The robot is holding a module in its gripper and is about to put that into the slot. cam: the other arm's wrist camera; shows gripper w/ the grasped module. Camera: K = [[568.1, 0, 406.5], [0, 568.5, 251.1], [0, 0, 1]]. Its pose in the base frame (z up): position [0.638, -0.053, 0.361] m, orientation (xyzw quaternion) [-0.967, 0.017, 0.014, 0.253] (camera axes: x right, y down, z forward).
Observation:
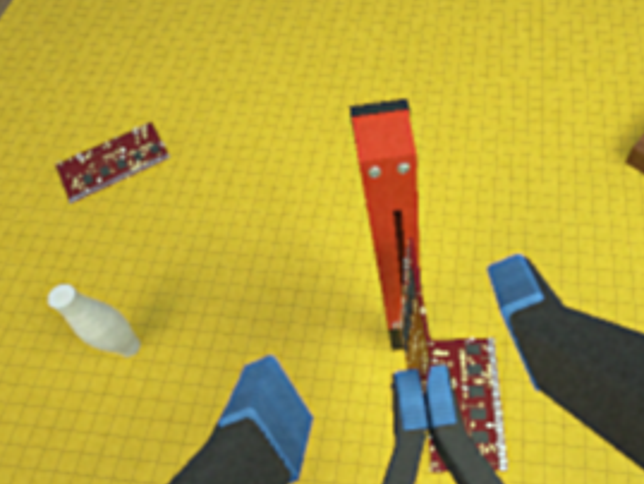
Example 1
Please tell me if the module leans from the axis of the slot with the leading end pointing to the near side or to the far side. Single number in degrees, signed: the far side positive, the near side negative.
0

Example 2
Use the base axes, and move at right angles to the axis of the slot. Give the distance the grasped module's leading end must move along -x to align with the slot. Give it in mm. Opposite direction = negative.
-0.1

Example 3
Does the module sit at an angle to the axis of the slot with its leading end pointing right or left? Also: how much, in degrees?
0°

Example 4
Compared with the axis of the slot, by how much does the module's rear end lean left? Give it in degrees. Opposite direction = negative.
0

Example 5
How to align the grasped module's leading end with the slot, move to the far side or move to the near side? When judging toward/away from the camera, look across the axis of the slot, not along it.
near side

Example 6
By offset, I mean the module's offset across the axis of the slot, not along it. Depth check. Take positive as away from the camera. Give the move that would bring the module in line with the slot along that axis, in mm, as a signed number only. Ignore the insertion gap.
-8.6

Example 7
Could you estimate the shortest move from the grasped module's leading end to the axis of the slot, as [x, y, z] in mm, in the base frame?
[0.1, 0.0, 8.6]

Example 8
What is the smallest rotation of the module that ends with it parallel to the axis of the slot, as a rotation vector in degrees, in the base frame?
[0, 0, 0]

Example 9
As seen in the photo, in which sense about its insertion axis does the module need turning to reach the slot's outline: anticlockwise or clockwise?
anticlockwise

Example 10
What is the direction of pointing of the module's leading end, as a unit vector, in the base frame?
[-0.12, 0.99, 0.00]

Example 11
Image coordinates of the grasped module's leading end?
x=405, y=287

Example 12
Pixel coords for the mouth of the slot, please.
x=402, y=266

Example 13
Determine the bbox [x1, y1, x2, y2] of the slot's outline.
[392, 209, 409, 307]

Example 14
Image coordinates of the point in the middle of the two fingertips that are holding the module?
x=418, y=376

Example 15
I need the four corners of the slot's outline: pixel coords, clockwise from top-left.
x=392, y=210, x=402, y=209, x=409, y=306, x=402, y=307

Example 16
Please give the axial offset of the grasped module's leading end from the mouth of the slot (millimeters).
5.9 mm

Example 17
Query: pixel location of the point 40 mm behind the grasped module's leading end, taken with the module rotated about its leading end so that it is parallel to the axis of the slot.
x=420, y=379

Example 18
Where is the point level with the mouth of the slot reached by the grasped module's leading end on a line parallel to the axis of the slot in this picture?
x=403, y=275

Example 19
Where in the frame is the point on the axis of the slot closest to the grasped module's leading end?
x=404, y=278

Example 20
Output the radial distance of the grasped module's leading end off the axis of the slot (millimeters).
8.6 mm

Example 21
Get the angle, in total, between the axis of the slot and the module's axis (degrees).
0°
